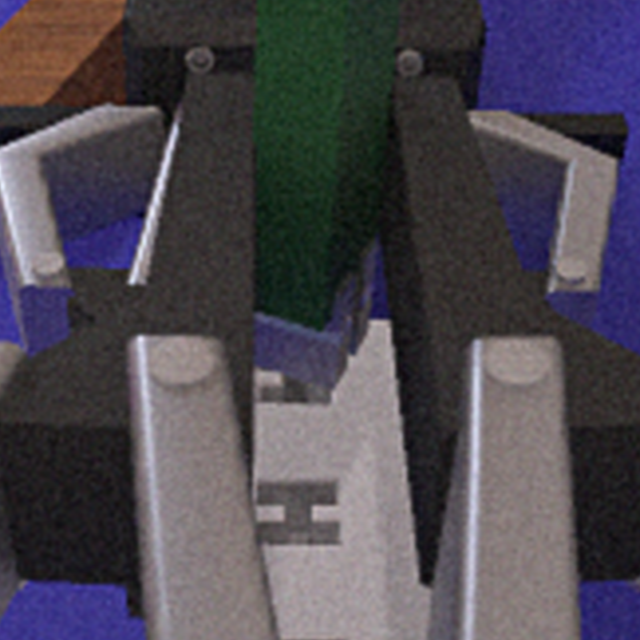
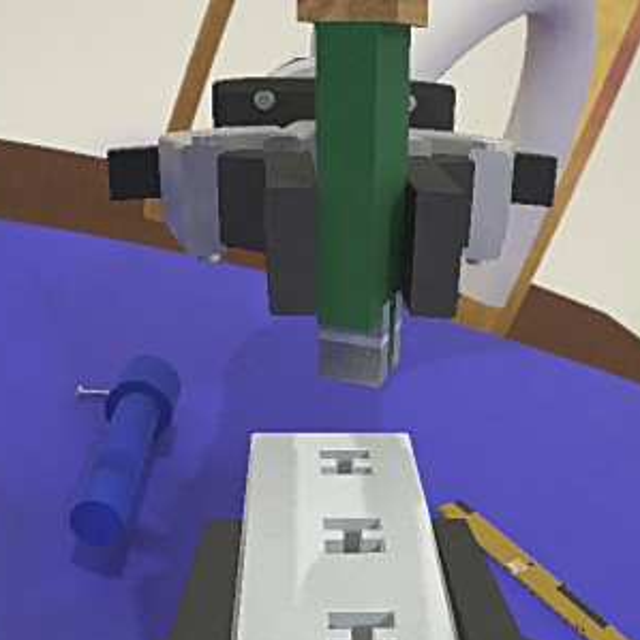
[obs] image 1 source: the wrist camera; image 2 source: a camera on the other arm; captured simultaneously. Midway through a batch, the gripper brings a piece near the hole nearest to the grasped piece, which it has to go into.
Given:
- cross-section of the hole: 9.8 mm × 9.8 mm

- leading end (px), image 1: [308, 351]
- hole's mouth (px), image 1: [298, 511]
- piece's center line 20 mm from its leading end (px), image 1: [320, 193]
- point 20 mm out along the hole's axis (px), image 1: [305, 393]
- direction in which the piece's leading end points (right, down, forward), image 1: [-0.02, 0.88, 0.47]
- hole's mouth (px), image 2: [352, 533]
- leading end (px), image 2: [359, 370]
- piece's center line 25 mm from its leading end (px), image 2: [363, 210]
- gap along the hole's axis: 29.1 mm
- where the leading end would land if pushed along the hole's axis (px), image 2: [352, 523]
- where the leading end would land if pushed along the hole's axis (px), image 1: [298, 530]
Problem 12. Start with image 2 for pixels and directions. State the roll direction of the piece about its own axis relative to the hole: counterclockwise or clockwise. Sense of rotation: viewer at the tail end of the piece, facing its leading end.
clockwise
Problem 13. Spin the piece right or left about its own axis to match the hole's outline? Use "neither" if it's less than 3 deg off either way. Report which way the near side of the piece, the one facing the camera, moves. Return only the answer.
right
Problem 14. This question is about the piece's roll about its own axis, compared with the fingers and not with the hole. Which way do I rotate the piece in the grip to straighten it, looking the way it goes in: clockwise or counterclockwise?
counterclockwise
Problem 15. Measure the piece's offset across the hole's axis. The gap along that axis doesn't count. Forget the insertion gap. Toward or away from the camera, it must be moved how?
Toward the camera
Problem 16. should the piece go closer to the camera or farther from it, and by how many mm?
closer to the camera, 3.0 mm
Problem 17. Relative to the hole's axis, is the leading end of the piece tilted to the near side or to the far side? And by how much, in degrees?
0.9 deg to the far side
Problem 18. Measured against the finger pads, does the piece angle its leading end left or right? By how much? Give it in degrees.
0.8 deg right
